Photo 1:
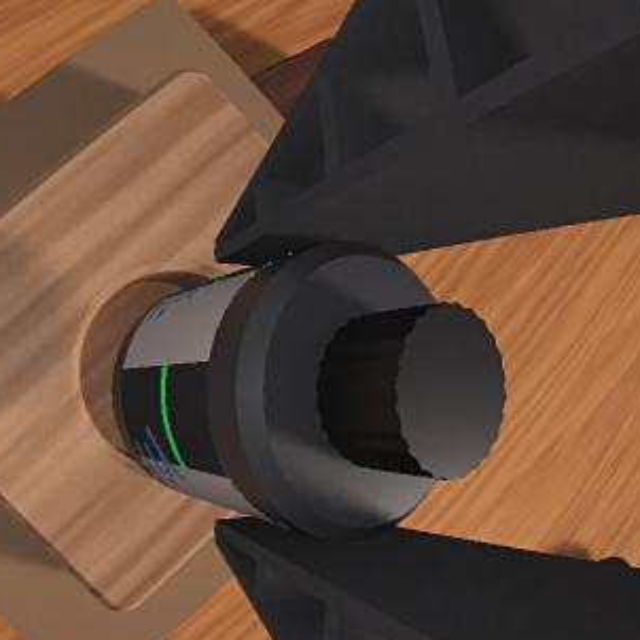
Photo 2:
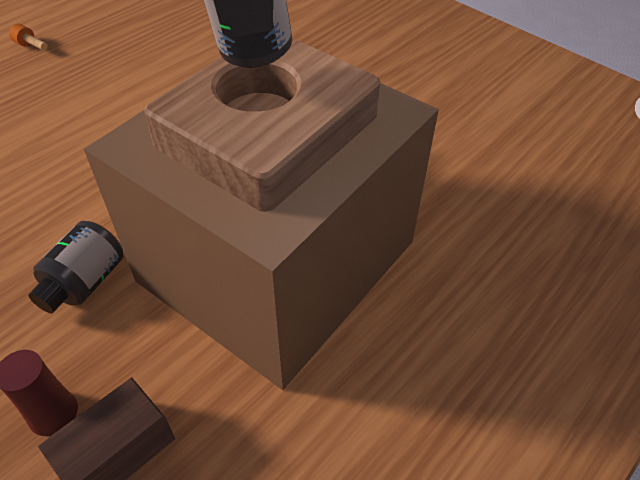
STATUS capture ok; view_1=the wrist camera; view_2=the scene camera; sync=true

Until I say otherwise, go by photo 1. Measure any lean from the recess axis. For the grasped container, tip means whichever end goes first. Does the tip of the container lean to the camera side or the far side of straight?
It leans to the camera side, by 7°.
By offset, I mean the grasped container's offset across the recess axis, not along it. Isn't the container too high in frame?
No
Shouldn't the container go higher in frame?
Yes
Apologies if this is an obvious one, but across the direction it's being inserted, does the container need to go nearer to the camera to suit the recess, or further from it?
further
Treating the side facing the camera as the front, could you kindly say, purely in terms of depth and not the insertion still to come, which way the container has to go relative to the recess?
Toward the back
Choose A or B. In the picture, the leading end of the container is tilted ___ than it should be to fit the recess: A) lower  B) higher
A
